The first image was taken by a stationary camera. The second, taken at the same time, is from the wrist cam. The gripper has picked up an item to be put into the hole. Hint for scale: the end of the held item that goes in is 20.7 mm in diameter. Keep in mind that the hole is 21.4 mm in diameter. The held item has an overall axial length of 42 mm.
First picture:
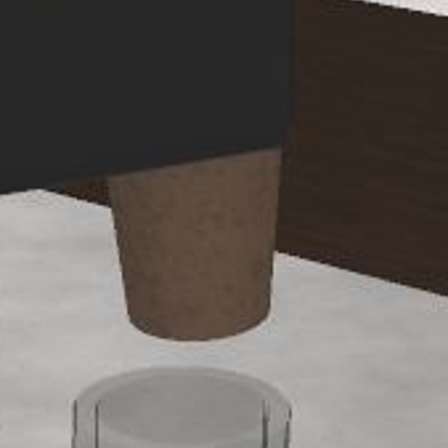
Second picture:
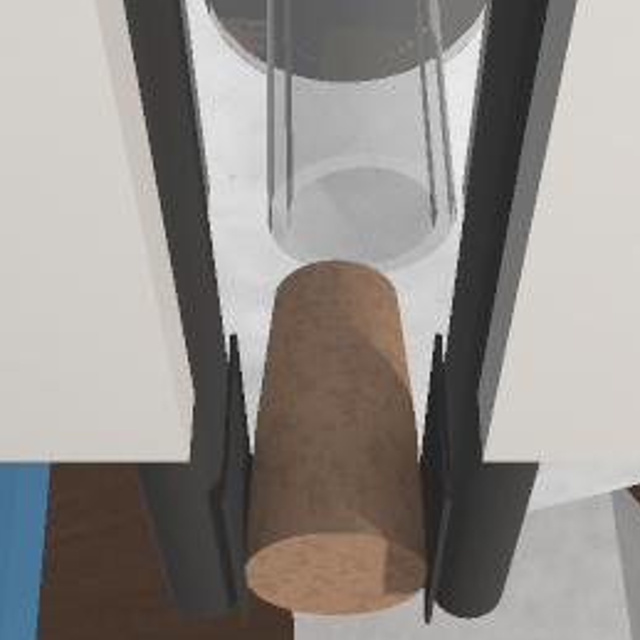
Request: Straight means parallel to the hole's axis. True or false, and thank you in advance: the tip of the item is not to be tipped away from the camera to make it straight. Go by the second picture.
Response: True
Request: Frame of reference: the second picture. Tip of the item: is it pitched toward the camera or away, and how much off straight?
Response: Away, 5°
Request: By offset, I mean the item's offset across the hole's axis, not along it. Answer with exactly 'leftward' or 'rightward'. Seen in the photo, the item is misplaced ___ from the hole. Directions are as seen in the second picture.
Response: leftward
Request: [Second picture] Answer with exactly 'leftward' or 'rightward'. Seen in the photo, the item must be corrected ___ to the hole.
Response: rightward
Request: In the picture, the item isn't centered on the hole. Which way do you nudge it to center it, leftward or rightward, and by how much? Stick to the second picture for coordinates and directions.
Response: Rightward, 4.1 mm
